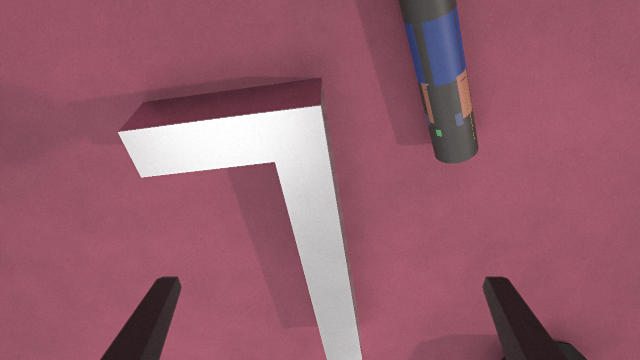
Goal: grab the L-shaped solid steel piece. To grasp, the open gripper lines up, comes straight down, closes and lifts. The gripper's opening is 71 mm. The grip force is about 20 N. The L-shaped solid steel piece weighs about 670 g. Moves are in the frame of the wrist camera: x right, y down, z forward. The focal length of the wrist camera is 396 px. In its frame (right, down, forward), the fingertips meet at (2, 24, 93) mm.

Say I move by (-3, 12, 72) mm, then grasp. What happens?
The fingers miss it, and close on air.

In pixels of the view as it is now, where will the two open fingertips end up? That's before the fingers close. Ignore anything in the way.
(233, 266) and (404, 266)

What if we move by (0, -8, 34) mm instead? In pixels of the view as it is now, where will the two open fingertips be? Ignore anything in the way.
(216, 231) and (440, 230)

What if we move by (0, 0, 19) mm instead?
(203, 264) and (456, 264)
